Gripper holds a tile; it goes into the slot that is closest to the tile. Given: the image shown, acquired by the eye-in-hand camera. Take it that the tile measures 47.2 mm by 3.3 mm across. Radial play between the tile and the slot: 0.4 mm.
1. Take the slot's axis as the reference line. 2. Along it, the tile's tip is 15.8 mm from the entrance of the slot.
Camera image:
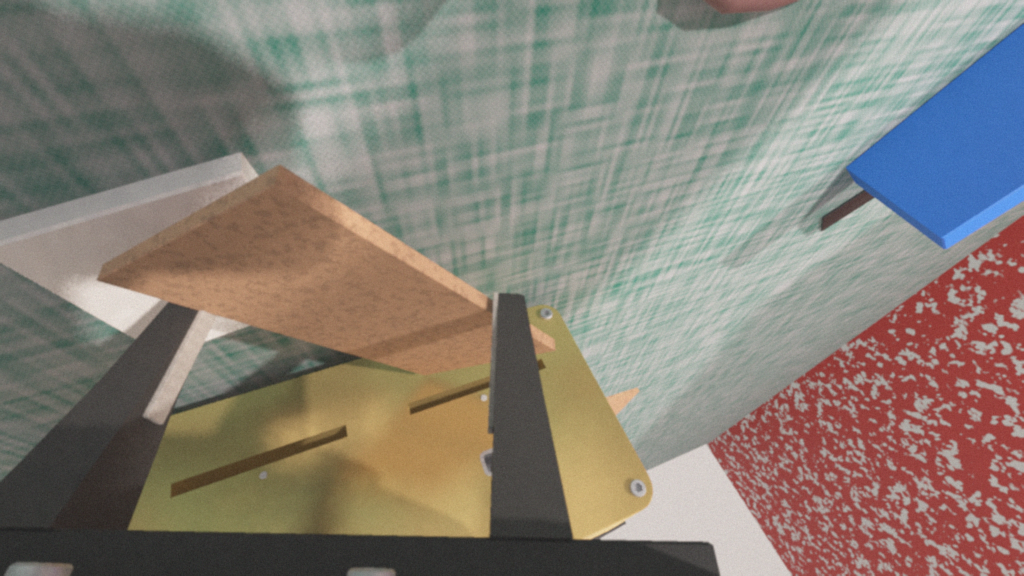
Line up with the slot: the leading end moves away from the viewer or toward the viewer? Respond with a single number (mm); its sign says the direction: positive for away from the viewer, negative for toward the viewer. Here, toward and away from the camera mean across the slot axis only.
-1.6

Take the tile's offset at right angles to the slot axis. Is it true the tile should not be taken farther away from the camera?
Yes

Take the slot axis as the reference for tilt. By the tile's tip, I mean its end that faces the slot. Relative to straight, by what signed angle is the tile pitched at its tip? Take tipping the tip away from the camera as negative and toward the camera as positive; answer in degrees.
-12°

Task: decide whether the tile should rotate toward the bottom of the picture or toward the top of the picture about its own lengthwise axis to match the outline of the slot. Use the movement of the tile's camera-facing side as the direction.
Up

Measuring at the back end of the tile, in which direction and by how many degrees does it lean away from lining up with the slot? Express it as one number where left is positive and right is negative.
+32°

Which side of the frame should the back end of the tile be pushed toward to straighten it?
Right

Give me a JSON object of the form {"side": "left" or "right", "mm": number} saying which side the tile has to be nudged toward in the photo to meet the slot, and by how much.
{"side": "left", "mm": 2.0}
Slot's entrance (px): (479, 385)
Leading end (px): (485, 358)
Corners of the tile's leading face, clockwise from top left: (425, 365), (554, 339), (555, 350), (424, 375)
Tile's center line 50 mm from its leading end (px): (360, 307)
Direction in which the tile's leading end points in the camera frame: [0.48, 0.35, 0.80]
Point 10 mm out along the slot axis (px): (478, 372)
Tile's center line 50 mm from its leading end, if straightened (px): (485, 249)
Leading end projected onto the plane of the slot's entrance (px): (484, 380)
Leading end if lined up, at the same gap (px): (478, 363)
